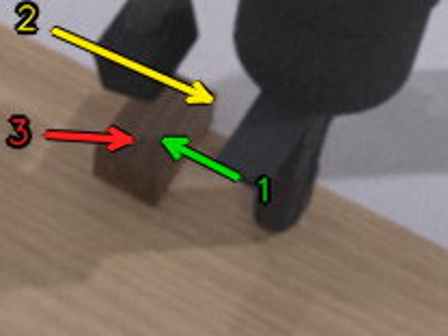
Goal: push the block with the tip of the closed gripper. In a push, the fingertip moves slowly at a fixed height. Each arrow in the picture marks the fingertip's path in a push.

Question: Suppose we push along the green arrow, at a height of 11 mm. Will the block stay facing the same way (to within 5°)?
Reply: Yes.
